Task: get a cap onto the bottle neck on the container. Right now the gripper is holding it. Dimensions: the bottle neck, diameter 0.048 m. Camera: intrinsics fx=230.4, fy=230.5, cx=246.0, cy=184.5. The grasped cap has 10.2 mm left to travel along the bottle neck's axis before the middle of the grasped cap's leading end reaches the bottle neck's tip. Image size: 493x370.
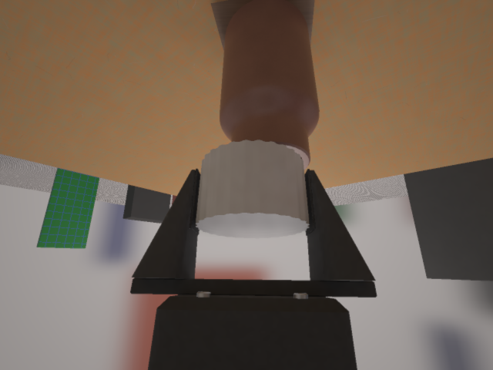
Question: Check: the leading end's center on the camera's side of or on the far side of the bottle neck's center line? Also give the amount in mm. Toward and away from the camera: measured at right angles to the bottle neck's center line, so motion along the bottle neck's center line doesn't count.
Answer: Camera's side, 16.0 mm
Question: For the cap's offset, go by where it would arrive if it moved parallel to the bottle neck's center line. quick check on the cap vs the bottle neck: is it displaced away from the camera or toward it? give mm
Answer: toward the camera, 16.0 mm
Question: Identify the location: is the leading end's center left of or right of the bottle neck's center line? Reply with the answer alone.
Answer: Left
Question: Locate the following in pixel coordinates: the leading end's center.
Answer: (252, 168)
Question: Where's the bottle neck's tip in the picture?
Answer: (269, 165)
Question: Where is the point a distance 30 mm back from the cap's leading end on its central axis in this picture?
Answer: (252, 224)
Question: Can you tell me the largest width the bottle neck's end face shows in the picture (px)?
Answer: 77 px
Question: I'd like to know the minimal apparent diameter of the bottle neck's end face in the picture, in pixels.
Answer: 36 px
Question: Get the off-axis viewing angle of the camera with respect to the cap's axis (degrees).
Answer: 63 degrees
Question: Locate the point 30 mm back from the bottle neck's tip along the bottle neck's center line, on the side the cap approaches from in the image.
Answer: (271, 213)
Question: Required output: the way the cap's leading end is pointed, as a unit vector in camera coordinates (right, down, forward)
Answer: [0.01, -0.92, 0.39]
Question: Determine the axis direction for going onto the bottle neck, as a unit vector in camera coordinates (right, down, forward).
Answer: [0.01, -0.92, 0.39]
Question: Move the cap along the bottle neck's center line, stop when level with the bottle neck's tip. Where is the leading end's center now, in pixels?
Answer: (252, 151)
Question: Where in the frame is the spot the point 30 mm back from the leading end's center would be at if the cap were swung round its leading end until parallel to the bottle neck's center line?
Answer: (252, 224)
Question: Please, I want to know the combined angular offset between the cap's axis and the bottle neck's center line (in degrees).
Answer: 0 degrees
